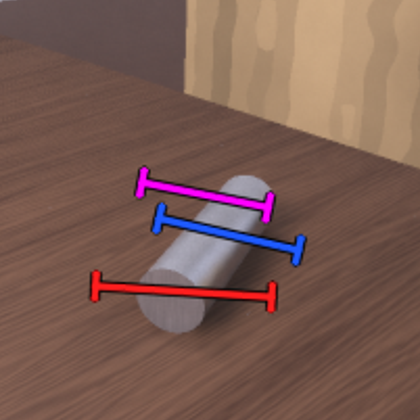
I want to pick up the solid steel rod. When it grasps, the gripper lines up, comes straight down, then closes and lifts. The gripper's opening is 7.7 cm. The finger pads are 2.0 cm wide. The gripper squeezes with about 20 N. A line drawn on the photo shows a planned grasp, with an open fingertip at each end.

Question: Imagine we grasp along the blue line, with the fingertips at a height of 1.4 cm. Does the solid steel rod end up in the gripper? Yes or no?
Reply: Yes
